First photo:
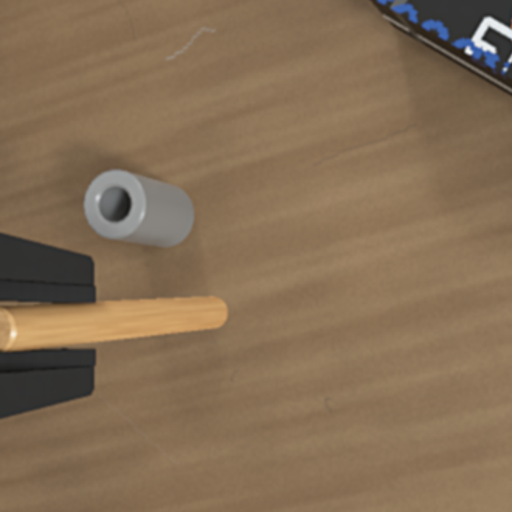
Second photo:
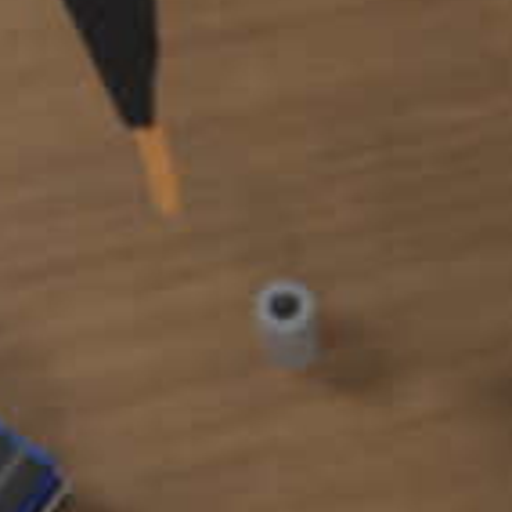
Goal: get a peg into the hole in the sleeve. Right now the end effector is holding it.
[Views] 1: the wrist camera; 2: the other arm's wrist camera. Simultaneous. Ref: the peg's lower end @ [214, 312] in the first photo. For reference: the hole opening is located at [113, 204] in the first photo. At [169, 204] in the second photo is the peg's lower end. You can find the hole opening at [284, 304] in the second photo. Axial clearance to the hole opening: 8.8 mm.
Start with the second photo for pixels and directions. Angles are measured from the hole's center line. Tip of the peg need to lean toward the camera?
No

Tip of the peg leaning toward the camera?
Yes

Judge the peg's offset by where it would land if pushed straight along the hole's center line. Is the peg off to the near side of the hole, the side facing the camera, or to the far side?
far

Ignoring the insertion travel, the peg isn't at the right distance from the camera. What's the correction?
Bring it closer to the camera.
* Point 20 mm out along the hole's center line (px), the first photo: [45, 188]
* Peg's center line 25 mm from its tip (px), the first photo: [134, 318]
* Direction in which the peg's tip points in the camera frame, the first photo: [0.24, -0.05, 0.97]
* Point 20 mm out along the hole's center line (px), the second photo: [277, 260]
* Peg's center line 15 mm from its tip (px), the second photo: [158, 163]
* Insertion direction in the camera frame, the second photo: [0.00, 0.33, 0.95]
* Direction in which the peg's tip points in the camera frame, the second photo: [0.00, 0.37, 0.93]
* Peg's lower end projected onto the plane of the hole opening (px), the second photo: [175, 224]
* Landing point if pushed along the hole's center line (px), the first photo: [236, 312]
